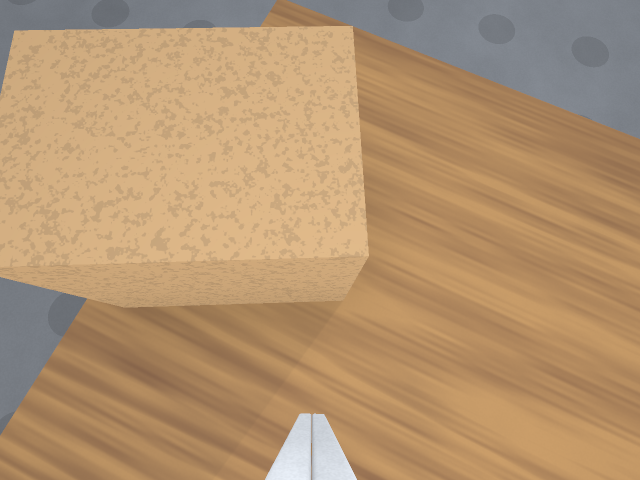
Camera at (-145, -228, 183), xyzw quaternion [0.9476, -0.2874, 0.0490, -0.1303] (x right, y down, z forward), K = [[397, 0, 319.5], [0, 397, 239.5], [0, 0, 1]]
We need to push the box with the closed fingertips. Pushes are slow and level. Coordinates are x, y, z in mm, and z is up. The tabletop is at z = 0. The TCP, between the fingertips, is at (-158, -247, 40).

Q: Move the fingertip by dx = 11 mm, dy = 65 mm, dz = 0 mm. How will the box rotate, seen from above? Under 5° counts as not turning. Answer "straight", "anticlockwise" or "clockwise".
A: straight
